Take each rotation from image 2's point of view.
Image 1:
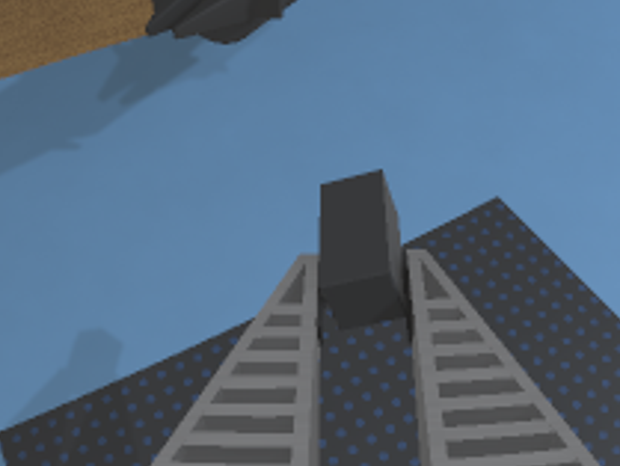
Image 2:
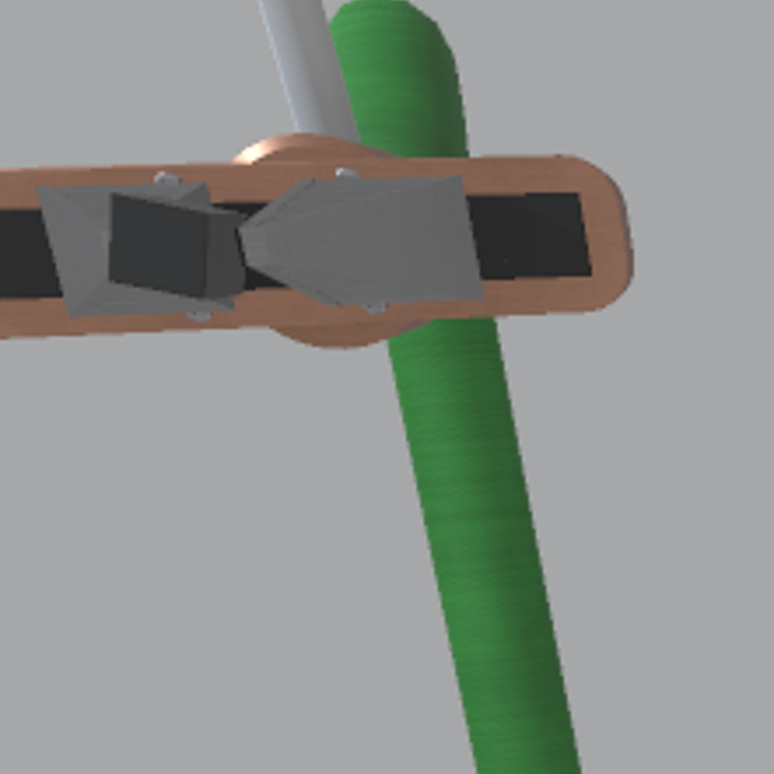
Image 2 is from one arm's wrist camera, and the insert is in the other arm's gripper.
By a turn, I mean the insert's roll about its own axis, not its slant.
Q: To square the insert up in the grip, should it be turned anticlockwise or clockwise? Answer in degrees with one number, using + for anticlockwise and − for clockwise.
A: 15
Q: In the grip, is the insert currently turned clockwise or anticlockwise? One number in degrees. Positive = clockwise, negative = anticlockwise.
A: 15
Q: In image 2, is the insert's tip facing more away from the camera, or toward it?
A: toward
